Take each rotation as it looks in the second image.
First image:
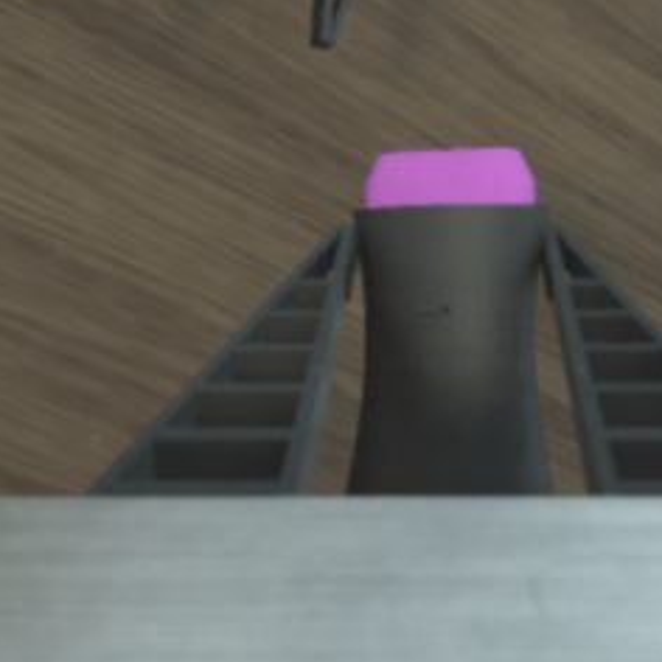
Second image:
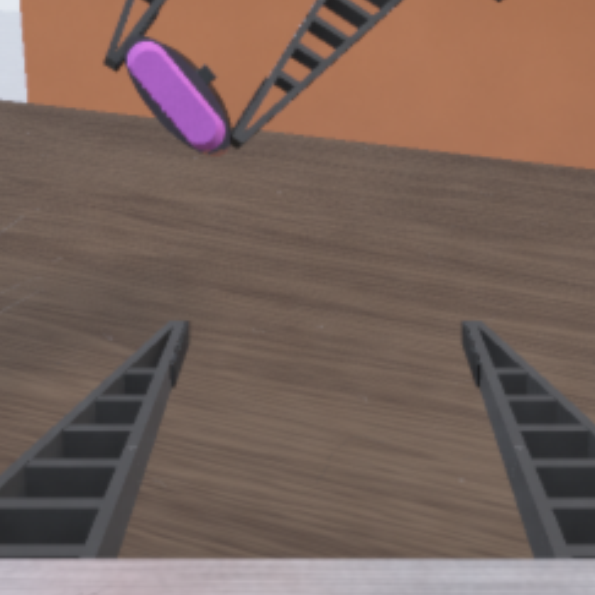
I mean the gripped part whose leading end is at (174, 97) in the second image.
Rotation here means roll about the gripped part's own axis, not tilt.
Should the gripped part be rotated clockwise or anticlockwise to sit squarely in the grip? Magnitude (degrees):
Anticlockwise, 18°
